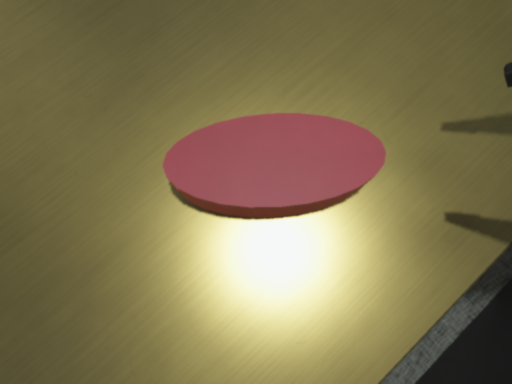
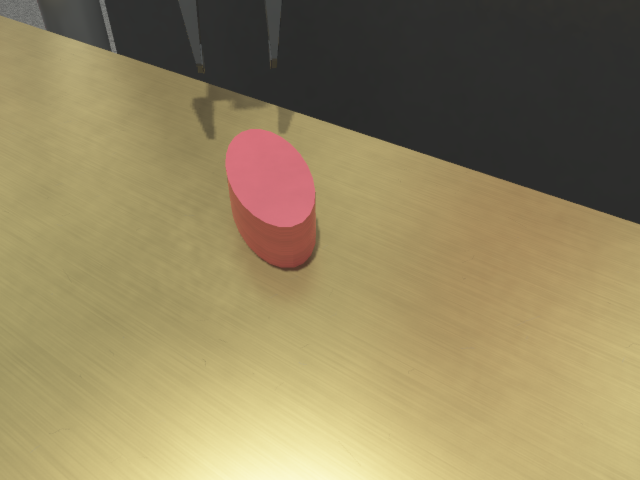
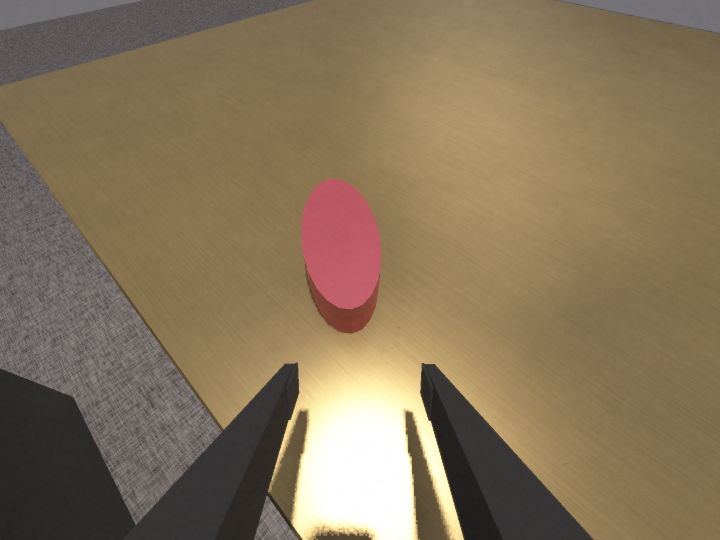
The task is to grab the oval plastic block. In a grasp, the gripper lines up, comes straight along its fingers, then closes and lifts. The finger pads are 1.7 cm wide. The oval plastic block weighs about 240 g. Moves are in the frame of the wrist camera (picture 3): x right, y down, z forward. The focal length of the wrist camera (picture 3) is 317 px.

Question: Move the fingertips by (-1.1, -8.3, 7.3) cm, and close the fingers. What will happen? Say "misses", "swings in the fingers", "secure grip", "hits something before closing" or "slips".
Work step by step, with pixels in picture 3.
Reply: Open fingertips: (302, 228) and (386, 228)
Their height above the table: 6.3 cm
Way in: clear.
Between the pads: nothing. They close 2.4 cm to the side of it.
Answer: misses

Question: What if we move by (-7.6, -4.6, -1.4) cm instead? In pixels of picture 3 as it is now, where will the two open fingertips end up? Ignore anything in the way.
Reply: (124, 285) and (258, 285)

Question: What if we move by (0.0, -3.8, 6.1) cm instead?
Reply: (316, 291) and (403, 291)

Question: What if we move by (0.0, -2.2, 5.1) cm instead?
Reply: (313, 316) and (405, 317)

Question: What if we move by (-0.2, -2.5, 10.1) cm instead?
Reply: (319, 304) and (393, 304)
